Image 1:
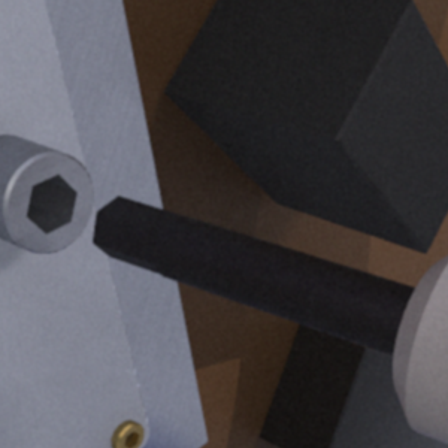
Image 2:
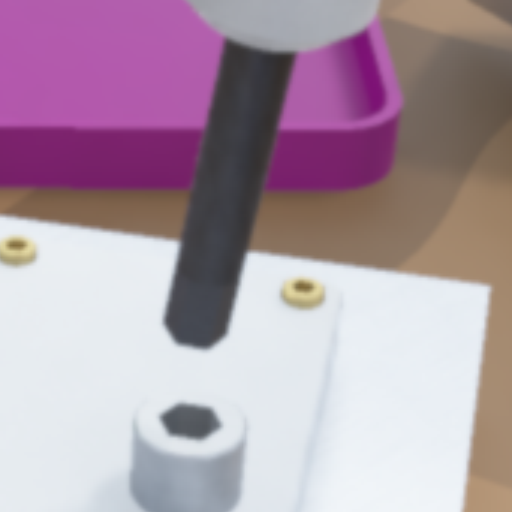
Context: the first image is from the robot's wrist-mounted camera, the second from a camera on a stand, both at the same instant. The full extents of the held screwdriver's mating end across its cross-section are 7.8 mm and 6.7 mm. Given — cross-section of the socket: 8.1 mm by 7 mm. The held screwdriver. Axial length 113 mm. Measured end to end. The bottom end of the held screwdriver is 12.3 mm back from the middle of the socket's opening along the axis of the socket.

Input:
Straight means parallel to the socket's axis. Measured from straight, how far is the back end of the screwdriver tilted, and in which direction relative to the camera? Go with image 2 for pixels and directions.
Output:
4°, toward the camera
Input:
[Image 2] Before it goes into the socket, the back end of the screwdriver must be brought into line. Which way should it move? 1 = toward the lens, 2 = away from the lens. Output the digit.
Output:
2
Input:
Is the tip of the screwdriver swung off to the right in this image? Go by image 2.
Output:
No.
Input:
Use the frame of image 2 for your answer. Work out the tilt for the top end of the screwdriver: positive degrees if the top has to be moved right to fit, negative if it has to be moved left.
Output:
-7°
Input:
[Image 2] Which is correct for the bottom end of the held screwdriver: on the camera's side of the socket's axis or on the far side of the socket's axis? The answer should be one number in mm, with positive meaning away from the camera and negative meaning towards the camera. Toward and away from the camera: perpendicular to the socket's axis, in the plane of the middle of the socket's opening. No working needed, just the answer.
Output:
0.8
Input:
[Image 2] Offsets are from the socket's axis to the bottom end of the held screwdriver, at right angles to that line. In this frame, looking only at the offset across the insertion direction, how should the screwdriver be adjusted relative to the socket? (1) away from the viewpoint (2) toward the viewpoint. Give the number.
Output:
2
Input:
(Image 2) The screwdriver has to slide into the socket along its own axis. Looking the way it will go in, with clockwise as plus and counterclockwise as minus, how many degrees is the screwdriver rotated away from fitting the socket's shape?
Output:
-5°
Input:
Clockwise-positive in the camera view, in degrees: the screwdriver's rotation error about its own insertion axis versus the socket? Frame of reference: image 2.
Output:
-5°
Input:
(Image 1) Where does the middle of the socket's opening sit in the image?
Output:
(52, 204)
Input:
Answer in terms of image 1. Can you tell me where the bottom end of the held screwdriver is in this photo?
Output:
(111, 225)
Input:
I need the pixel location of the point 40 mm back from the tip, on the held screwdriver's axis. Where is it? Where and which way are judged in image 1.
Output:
(397, 319)
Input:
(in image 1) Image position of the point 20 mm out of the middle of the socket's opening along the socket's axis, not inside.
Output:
(158, 246)
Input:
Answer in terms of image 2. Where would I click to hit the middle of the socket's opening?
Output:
(190, 421)
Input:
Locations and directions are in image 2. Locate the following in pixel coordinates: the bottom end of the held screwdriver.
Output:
(193, 332)
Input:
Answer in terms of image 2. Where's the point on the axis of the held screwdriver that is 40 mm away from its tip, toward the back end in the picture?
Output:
(262, 40)
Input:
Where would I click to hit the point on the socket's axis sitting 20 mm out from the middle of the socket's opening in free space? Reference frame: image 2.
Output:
(200, 282)
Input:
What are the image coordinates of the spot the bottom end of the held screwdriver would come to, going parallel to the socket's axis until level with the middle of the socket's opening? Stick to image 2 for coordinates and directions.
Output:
(187, 416)
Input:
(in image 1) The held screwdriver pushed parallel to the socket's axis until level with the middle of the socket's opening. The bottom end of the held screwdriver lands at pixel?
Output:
(48, 200)
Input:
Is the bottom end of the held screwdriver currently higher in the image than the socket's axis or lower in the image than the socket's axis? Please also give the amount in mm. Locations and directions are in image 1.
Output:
higher, 0.3 mm
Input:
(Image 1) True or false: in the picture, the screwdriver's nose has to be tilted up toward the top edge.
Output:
True
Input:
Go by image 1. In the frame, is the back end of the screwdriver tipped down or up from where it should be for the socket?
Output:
up
